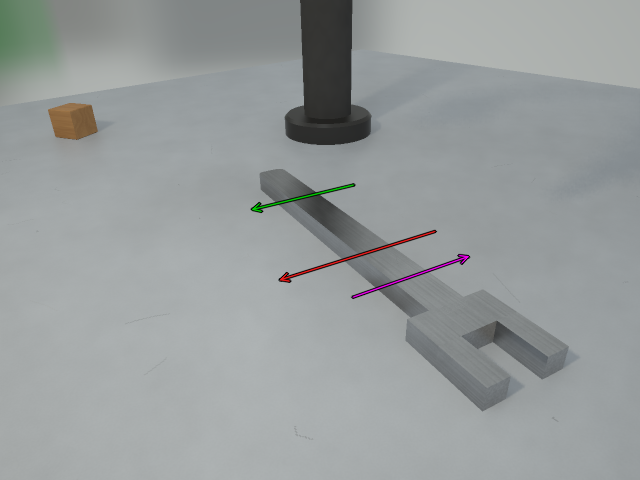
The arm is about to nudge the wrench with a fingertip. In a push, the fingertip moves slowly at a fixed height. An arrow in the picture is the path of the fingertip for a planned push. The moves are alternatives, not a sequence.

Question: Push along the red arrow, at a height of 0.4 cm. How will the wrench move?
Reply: It slides, and turns counterclockwise by about 25° (seen from above).

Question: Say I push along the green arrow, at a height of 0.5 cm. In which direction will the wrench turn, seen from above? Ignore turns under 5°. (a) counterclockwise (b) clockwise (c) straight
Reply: a
